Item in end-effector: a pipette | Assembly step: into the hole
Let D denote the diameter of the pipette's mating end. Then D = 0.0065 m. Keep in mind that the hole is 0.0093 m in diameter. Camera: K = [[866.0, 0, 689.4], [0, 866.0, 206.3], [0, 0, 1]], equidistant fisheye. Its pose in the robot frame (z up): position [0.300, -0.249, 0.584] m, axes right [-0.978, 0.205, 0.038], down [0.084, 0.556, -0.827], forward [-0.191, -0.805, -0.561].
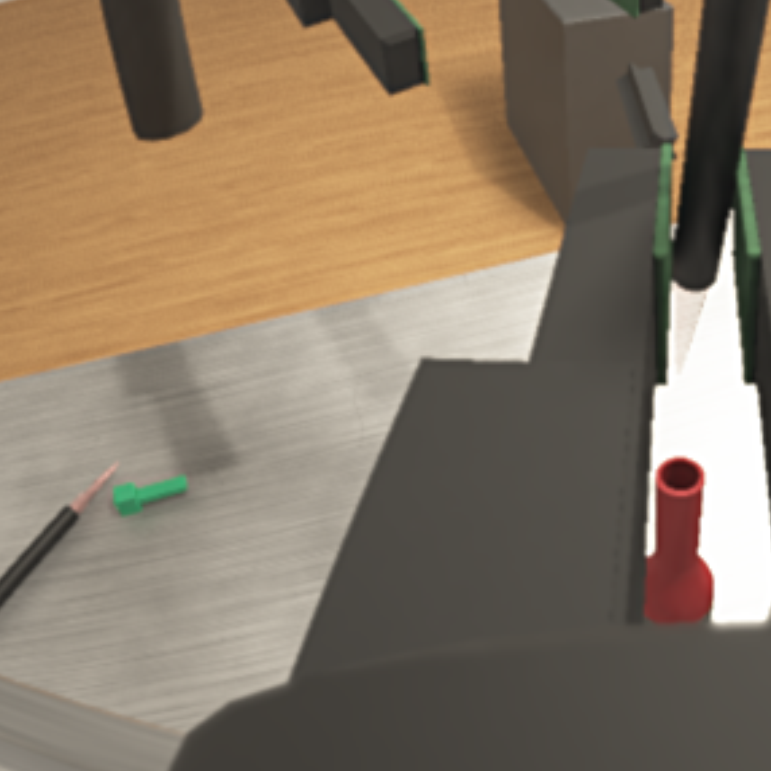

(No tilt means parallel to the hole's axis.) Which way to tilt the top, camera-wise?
Away from the camera.
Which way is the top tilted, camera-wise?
Toward the camera.
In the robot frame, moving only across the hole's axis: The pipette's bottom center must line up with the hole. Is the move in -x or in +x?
-x
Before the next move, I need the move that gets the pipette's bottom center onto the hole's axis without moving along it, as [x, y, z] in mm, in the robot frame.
[-1.2, 1.3, 0.0]
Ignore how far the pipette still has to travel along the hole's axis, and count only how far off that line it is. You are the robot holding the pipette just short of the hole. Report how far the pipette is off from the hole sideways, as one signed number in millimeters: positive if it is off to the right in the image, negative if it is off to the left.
-1.5 mm
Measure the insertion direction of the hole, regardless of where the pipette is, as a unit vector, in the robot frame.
[0.00, 0.00, -1.00]
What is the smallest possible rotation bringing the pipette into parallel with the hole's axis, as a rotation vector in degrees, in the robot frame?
[14, 0, 0]
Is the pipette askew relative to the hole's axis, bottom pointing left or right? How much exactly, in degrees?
left, 4°
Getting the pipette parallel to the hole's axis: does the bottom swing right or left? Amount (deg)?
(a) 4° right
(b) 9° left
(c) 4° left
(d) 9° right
a
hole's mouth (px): [680, 475]
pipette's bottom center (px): [678, 372]
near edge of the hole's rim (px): [679, 491]
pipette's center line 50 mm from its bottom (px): [703, 210]
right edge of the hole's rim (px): [700, 476]
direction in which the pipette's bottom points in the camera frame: [-0.09, 0.67, 0.73]
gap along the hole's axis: 0.0329 m
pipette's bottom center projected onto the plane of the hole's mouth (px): [674, 471]
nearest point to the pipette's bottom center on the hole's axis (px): [685, 376]
